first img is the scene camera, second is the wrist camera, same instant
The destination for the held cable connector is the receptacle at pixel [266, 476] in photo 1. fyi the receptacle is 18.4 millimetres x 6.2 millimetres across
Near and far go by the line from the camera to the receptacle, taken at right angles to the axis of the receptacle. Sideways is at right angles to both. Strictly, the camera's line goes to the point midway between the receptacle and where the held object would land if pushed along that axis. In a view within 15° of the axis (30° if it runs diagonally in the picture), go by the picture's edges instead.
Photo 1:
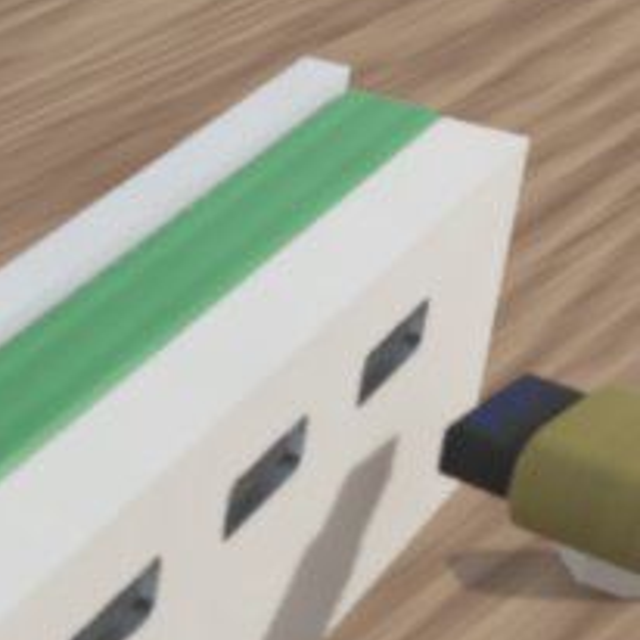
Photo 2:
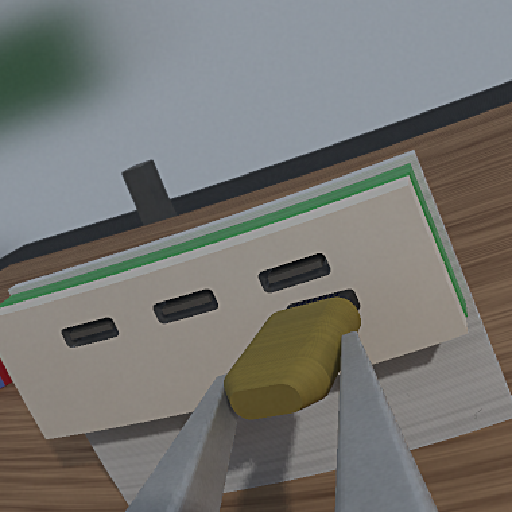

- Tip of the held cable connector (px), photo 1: (482,421)
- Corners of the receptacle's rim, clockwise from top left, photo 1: (228,486), (311,407), (301,466), (219,547)
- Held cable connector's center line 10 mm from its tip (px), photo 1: (576,456)
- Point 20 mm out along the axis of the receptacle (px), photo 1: (484,547)
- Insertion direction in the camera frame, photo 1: [-0.81, -0.28, 0.51]
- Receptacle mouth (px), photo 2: (185,306)
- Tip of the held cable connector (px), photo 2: (323,306)
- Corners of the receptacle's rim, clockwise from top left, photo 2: (150,305), (210,287), (220,308), (160,325)
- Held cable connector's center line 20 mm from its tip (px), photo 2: (298,347)
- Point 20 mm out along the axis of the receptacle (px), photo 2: (159,340)
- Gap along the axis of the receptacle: 8 mm
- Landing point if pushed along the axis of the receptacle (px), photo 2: (327,292)
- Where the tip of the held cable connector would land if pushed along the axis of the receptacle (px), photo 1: (402,397)
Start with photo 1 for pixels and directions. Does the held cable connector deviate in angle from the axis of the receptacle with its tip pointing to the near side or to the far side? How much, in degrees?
8° to the far side
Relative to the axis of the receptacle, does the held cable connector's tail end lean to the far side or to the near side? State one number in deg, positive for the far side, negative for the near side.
-8
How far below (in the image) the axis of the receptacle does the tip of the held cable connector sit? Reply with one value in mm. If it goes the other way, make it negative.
-11
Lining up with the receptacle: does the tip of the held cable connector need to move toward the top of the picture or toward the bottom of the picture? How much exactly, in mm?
11 mm down
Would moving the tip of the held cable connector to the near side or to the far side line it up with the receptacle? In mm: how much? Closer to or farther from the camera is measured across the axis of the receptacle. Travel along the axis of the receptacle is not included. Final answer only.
37 mm to the near side
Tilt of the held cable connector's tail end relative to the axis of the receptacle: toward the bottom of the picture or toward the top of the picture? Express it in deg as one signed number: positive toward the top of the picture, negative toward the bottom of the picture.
-4
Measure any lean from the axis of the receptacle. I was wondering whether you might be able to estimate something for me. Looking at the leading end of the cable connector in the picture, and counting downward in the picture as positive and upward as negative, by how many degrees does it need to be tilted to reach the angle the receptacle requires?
+4°
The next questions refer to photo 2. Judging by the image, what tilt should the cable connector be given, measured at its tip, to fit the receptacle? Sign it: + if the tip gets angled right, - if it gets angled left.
-6°
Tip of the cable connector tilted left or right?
Right
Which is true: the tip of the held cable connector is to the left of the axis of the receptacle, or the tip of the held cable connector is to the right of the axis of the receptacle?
Right
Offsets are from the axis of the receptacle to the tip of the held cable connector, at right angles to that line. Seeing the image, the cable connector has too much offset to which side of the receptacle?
The right
